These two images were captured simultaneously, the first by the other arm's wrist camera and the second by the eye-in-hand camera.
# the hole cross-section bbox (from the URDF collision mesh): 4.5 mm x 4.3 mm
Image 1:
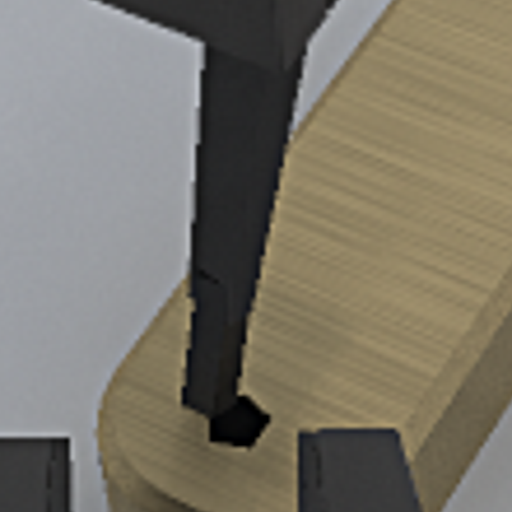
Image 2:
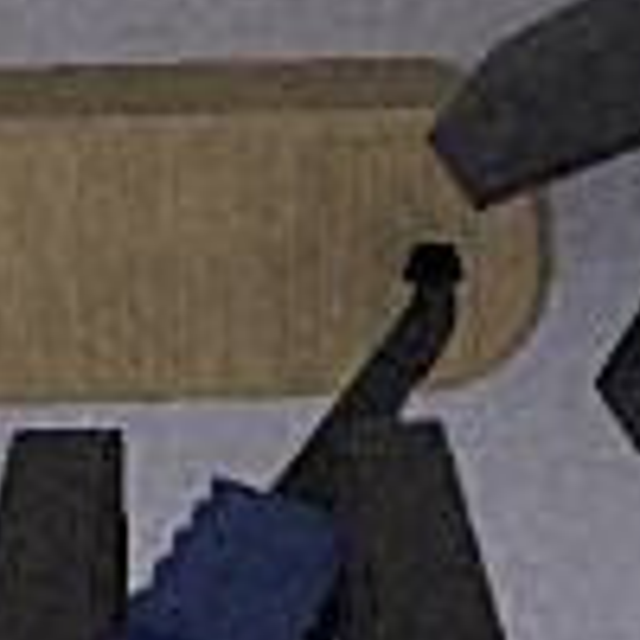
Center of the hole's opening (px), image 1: (237, 422)
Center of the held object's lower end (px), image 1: (207, 399)
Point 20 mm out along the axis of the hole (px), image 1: (218, 235)
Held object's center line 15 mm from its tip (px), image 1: (230, 222)
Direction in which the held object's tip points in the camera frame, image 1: [-0.11, 0.78, 0.62]
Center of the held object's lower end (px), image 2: (435, 304)
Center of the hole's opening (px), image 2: (434, 267)
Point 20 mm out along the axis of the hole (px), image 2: (457, 382)
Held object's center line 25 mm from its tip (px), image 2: (351, 443)
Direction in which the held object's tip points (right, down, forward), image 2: [0.26, -0.33, 0.91]
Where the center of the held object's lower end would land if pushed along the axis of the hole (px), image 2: (434, 298)
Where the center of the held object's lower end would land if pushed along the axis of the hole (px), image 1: (208, 409)
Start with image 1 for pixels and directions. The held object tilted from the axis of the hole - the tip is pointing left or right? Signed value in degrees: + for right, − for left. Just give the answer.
-11
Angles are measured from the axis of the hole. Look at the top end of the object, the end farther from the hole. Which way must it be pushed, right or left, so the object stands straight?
Left
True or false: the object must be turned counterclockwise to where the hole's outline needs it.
True
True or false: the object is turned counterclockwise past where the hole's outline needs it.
False
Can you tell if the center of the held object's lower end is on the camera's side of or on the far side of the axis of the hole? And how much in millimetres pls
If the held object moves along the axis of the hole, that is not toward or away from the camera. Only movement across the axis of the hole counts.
1.3 mm to the far side
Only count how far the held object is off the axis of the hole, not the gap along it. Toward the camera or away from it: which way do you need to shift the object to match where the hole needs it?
Toward
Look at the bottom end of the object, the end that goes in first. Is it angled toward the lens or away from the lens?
toward
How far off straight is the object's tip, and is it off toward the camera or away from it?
13°, toward the camera
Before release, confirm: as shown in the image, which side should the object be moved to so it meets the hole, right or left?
Right
